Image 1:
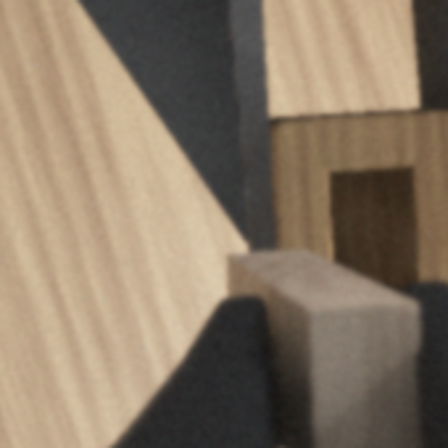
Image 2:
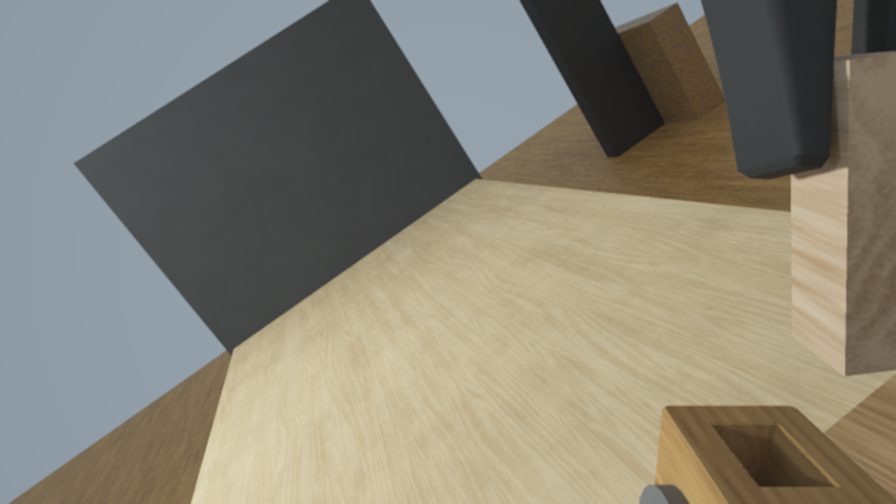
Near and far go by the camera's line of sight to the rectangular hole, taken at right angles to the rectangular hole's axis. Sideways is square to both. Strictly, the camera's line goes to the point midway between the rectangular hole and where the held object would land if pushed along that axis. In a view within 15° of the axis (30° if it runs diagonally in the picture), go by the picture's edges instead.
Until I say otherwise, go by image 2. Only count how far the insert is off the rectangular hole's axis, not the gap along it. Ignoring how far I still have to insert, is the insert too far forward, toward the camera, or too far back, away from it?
It's too far back.
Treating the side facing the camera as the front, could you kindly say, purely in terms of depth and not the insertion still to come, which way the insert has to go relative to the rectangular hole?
Toward the front
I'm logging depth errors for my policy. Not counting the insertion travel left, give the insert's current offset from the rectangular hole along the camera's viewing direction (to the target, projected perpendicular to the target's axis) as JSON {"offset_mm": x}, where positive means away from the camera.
{"offset_mm": 11.7}
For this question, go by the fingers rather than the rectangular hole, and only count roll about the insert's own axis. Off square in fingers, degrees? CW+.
+3°
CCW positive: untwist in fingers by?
+3°
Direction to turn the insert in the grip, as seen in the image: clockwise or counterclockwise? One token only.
counterclockwise
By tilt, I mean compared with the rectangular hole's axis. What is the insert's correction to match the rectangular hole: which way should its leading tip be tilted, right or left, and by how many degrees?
Left, 7 degrees
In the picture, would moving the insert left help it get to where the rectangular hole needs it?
Yes
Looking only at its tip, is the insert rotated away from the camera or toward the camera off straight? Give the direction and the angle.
Away from the camera, 4°
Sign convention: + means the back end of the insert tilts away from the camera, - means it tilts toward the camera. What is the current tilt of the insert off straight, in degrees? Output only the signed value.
-4
